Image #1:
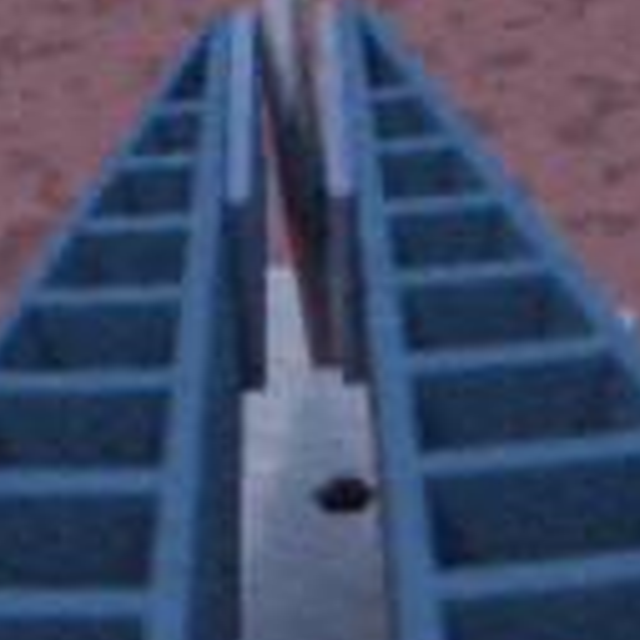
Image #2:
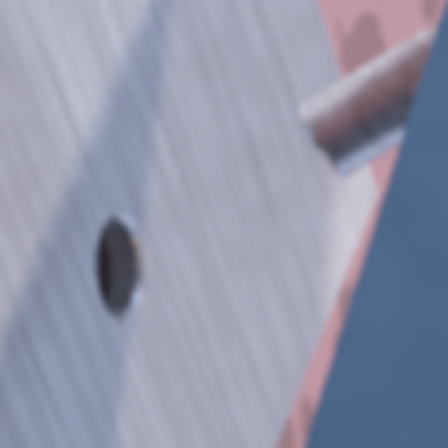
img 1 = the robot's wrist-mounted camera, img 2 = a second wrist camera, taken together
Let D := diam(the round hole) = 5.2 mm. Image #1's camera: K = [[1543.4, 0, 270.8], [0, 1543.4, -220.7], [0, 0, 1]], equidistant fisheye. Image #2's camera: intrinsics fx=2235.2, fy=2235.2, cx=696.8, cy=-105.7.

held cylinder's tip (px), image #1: (334, 365)
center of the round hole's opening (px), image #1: (344, 494)
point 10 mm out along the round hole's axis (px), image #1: (339, 411)
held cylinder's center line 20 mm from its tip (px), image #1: (298, 152)
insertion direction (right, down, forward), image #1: [0.07, 0.96, 0.27]
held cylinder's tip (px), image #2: (319, 144)
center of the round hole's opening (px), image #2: (120, 266)
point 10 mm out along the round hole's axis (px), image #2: (298, 253)
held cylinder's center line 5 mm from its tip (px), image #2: (398, 94)
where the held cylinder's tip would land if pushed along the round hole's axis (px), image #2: (145, 158)
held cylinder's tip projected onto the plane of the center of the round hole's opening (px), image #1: (339, 448)
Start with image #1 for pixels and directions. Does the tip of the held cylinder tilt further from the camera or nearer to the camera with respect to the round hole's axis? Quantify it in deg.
30° nearer
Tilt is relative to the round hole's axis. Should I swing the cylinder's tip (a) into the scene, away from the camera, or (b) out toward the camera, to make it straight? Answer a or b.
a
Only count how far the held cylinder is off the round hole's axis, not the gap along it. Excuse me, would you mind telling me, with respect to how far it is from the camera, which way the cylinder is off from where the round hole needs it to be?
Too far from the camera
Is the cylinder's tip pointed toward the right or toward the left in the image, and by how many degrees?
Toward the right, 5°
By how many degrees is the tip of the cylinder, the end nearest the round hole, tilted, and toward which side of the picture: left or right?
5° to the right
